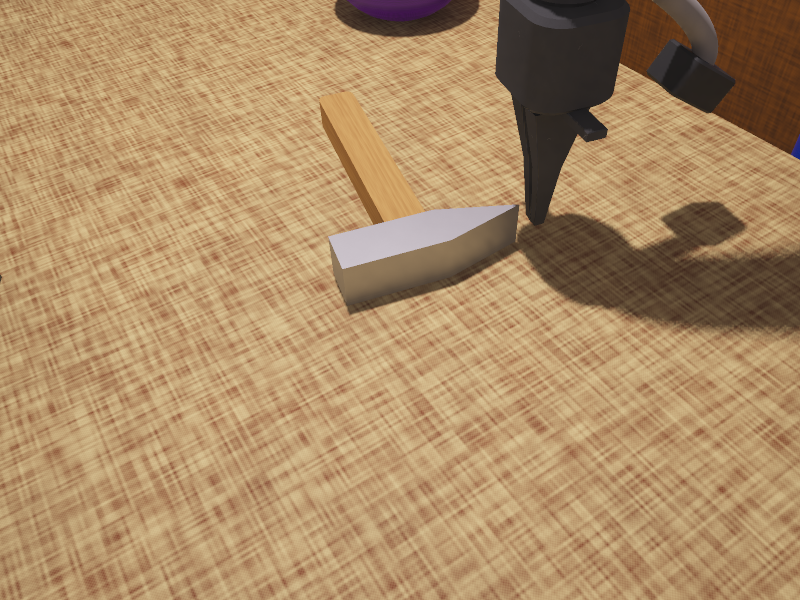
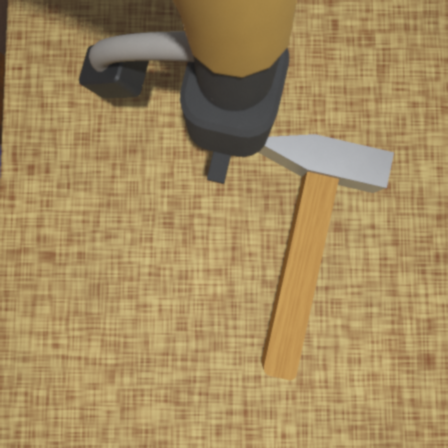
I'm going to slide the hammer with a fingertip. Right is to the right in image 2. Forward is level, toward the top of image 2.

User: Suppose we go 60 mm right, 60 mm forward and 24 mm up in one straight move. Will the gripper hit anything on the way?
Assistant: No.
